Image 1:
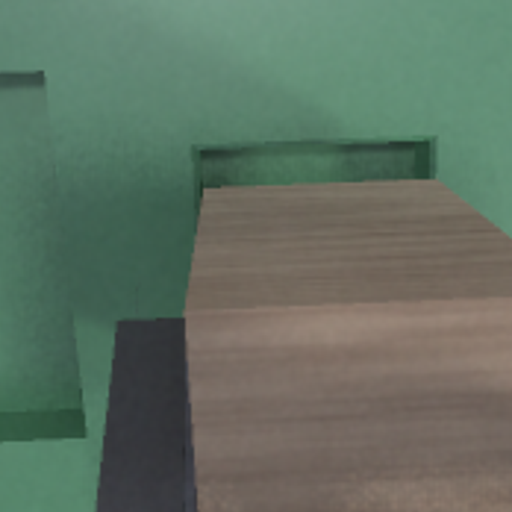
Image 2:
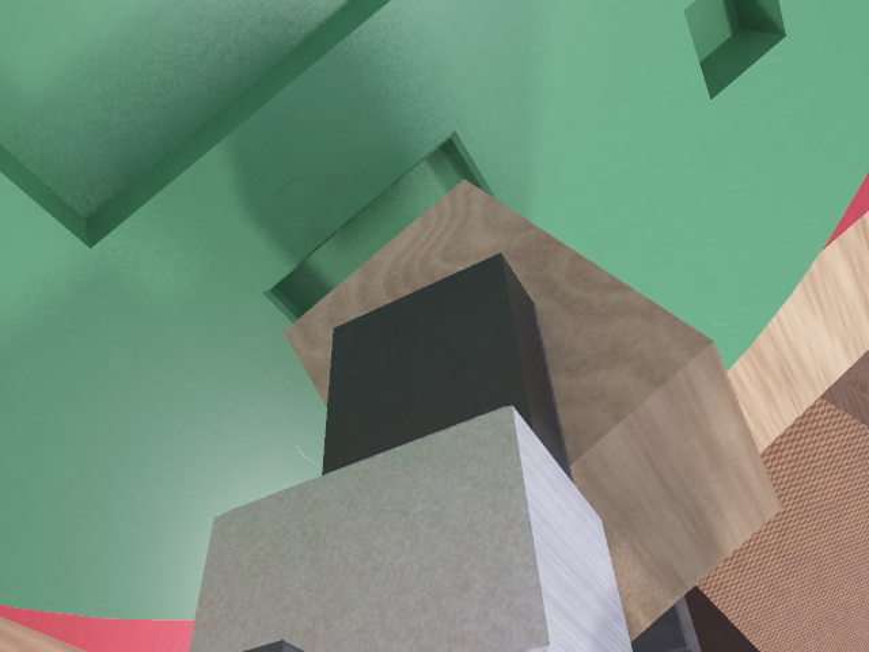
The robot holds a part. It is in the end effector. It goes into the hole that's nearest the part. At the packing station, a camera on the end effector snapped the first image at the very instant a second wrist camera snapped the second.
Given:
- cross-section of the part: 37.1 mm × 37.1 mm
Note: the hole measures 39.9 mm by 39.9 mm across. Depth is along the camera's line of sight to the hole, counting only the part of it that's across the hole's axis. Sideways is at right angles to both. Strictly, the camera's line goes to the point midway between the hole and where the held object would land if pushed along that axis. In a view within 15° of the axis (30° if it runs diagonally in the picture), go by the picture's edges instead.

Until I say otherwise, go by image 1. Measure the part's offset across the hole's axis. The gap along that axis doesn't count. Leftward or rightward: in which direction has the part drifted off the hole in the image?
Leftward
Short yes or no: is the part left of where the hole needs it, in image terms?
Yes
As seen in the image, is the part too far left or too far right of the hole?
Too far left
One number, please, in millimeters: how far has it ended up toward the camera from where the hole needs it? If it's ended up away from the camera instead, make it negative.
-2.8 mm
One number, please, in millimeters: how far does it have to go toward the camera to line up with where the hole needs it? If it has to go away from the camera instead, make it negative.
+2.8 mm
